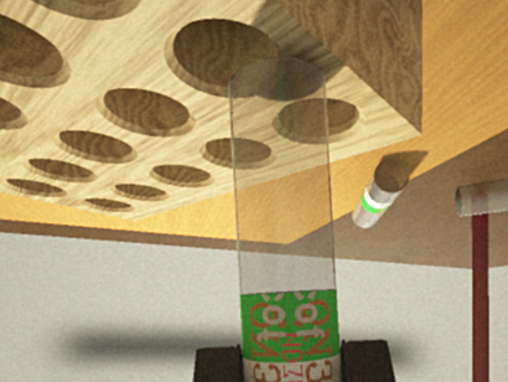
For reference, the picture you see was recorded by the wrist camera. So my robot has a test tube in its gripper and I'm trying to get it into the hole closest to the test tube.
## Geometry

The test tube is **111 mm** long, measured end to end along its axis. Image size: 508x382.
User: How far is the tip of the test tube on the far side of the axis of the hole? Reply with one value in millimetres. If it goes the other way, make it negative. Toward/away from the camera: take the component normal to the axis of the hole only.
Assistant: +3.6
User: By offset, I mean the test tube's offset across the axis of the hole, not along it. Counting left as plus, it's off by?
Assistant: -13.1 mm
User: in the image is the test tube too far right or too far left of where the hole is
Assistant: too far right
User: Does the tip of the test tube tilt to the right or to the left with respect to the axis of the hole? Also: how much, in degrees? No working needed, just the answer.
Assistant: 5.2° left
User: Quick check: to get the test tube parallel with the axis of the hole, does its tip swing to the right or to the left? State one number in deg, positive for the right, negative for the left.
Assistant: +5.2
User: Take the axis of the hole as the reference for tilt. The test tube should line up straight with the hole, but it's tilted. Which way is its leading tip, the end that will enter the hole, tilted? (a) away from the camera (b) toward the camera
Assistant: b
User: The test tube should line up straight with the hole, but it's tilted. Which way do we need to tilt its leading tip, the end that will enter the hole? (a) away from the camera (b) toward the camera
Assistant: a
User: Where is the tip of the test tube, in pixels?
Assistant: x=276, y=82
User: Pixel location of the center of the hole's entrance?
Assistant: x=226, y=64
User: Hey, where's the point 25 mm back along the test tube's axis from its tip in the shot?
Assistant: x=281, y=177
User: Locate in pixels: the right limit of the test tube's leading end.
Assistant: x=319, y=82
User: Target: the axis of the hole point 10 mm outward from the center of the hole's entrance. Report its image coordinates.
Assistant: x=224, y=102
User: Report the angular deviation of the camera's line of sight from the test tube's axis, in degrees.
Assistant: 62.2
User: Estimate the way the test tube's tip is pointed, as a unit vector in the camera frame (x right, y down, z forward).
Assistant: [-0.05, -1.00, -0.01]
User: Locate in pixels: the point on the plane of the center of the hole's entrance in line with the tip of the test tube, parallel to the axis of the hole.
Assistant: x=276, y=77
